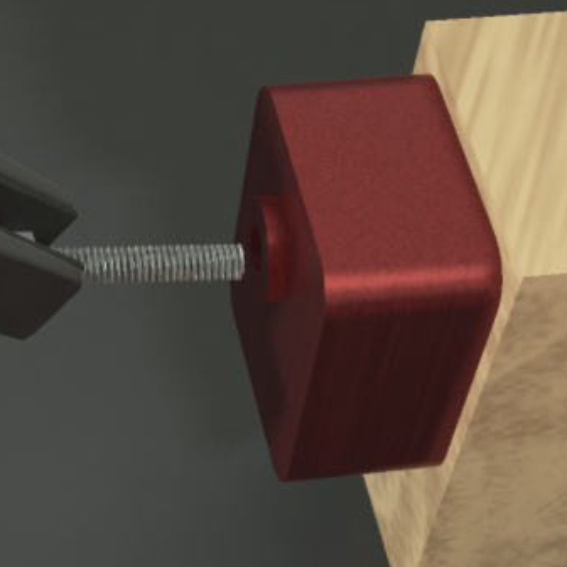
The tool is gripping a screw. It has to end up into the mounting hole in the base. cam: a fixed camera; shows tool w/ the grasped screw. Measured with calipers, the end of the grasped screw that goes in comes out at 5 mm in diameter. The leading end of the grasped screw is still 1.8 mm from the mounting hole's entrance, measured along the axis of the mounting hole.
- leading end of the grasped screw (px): [240, 262]
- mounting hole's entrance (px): [256, 249]
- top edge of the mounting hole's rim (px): [254, 225]
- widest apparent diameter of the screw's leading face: 37 px
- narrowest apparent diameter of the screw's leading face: 8 px
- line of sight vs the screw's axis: 78°
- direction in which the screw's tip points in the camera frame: [0.99, -0.04, 0.13]
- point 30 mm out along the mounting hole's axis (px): [32, 269]
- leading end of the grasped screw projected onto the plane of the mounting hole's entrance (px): [254, 261]
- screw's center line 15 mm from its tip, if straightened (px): [130, 271]
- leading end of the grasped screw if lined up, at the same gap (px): [242, 251]
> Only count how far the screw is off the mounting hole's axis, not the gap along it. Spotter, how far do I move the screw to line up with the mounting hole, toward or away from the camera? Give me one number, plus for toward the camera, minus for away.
+1.7 mm
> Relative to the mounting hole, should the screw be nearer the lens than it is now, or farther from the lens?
Nearer
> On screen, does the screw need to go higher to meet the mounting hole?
Yes
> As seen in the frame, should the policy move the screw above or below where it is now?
Above
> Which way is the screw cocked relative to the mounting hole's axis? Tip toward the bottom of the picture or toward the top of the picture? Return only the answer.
down
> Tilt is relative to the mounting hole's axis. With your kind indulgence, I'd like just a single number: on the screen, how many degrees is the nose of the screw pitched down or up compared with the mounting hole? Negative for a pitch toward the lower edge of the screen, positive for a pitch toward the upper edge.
-4°
